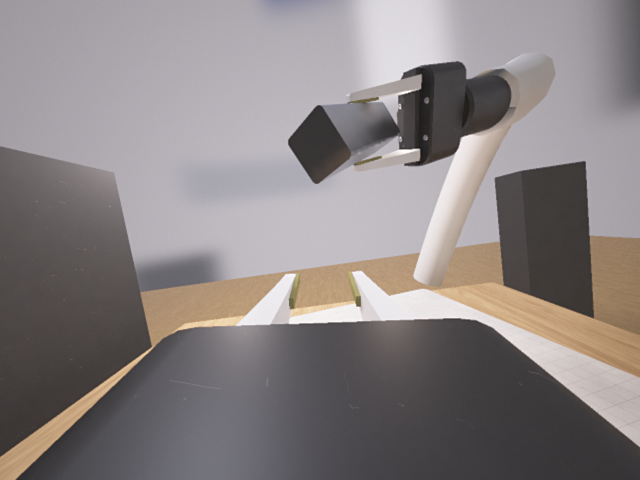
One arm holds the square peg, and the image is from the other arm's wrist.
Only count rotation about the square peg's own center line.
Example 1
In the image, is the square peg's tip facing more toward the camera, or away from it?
toward
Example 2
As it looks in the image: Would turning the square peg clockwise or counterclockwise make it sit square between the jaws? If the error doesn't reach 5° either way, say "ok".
clockwise
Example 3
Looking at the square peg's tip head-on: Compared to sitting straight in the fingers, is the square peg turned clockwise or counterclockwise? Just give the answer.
counterclockwise
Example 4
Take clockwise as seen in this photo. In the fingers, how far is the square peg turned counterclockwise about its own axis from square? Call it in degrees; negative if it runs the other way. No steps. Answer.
29
